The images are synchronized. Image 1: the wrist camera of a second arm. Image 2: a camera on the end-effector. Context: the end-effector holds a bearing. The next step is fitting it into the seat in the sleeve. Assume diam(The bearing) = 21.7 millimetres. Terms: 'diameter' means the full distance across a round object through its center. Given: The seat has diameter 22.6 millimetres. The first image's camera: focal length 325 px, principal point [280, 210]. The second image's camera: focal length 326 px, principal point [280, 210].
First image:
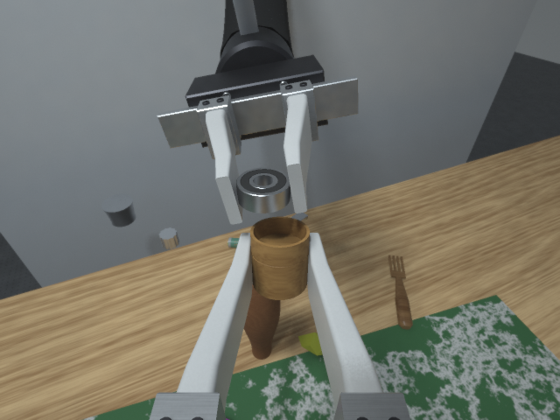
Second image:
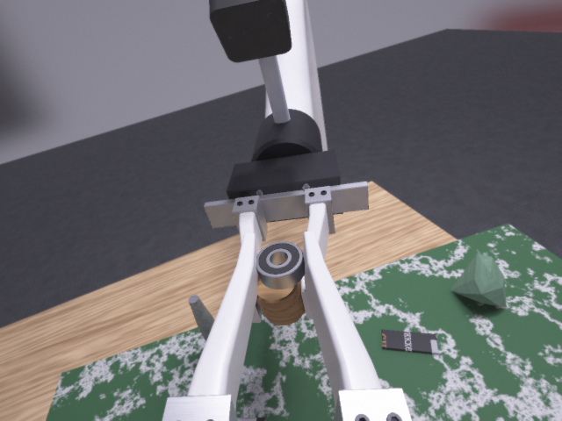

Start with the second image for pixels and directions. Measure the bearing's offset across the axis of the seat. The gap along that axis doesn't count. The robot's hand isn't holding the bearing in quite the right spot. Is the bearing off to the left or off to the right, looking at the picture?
It's off to the right.
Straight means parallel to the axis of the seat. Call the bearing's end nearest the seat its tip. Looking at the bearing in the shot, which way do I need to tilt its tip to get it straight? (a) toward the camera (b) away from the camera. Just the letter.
b
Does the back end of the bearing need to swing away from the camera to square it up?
No
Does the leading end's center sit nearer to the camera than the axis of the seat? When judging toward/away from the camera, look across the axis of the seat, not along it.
Yes
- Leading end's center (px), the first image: [264, 197]
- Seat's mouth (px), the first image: [279, 230]
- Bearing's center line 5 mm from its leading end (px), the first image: [263, 187]
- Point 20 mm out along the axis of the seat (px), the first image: [279, 187]
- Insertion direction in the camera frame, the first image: [0.00, 0.89, 0.46]
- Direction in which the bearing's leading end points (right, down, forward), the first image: [0.00, 0.80, 0.59]
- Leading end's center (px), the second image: [282, 270]
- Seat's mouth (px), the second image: [274, 279]
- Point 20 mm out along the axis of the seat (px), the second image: [265, 257]
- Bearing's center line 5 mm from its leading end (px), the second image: [280, 262]
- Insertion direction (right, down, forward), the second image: [0.19, 0.66, 0.73]
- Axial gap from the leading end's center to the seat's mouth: 1.4 cm
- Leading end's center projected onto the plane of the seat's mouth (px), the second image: [287, 284]
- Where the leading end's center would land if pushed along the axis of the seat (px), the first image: [264, 226]
